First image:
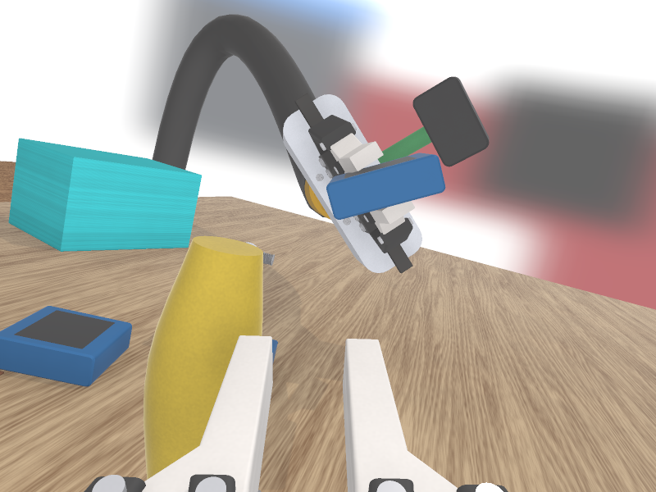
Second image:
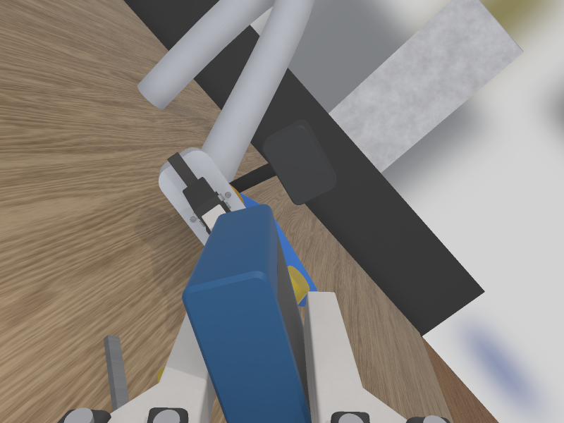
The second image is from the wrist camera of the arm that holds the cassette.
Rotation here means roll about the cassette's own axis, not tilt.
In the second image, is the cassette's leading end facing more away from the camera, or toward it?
Away

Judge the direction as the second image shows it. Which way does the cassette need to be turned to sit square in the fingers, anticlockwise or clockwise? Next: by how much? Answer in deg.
Clockwise, 16.6 deg
